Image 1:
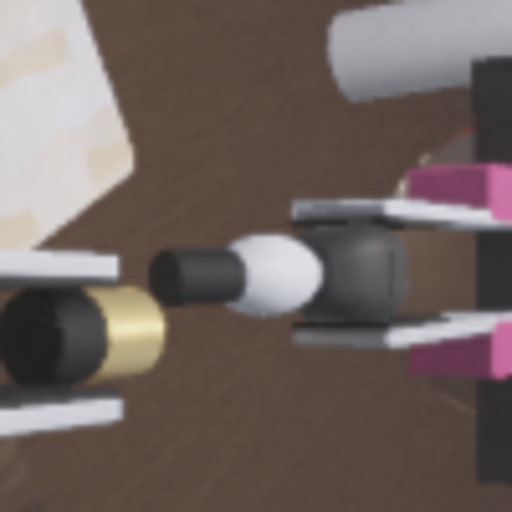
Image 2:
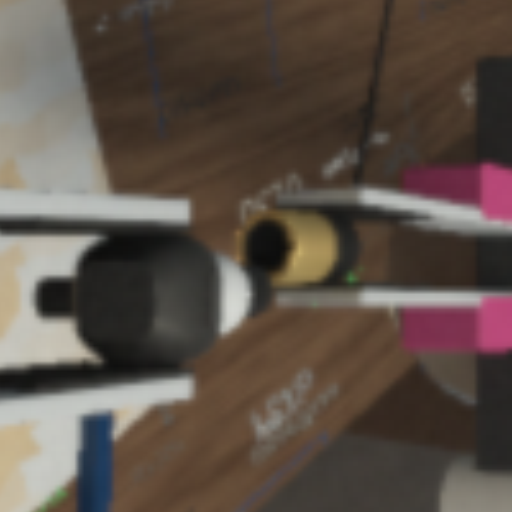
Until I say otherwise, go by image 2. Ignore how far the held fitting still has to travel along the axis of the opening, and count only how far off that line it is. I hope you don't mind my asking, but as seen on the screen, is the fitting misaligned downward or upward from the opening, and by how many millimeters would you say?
Downward, 8.3 mm
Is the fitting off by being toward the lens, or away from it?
Toward the lens, 1.6 mm.
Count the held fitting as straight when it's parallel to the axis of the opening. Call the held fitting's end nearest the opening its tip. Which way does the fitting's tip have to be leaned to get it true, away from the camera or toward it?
Toward
